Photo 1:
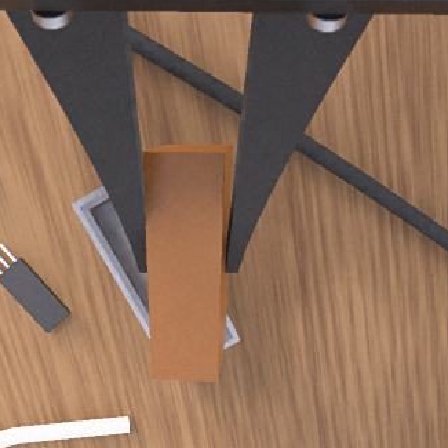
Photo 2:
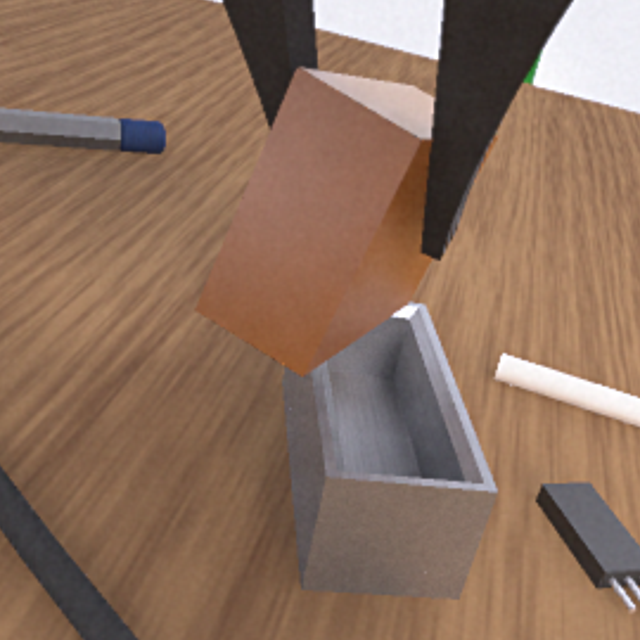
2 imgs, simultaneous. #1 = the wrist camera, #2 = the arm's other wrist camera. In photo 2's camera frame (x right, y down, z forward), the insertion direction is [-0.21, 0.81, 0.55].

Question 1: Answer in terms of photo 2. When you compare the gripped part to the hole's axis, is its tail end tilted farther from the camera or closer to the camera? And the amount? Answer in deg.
6° farther
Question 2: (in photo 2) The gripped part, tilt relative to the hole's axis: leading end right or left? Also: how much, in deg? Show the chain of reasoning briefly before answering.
Leading end at (318, 307)
30 mm back along its center line: (399, 143)
If it were straight, that would be at (352, 130)
The difference has a component of 47.6 px right
At about 6.53 px/mm, that's 47.6 / 6.53 = 7.3 mm
Its tail end leans asin(7.3 / 30) = 14° that way, so its leading end points left
So: 14° left
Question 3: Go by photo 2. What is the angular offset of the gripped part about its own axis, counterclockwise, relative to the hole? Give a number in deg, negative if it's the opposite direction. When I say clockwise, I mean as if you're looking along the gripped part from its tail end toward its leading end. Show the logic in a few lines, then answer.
Across its leading end, its midline runs from (273, 280) to (363, 335)
Matched to the hole, that would run from (268, 287) to (366, 326)
So it's rolled about 29° clockwise
So: -29
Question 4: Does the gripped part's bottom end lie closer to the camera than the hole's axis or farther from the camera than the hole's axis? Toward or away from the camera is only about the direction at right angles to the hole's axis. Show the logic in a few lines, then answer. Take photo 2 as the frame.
Leading end at (318, 307), hole at (384, 375)
Gap along the axis ≈ 13.3 mm
Pushed straight in, it lands at (305, 374)
Its miss has a component of 16.7 px closer to the camera
Scale that way ≈ 2.7 px/mm
Offset = 16.7 / 2.7 = 6.2 mm
So: Closer
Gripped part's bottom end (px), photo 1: (199, 247)
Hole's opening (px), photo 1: (160, 276)
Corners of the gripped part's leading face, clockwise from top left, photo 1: (168, 144), (232, 144), (226, 334), (171, 332)
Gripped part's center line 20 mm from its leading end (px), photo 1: (191, 262)
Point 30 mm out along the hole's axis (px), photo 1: (163, 285)
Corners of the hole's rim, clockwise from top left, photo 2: (318, 297), (411, 310), (470, 475), (348, 464)
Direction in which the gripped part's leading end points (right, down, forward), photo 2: [-0.45, 0.79, 0.43]
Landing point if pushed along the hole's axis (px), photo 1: (195, 245)
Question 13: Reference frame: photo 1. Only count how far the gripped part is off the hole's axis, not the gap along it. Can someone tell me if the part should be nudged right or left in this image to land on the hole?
It should be nudged left.
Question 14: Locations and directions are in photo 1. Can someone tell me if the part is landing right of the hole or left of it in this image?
It's landing right of it.
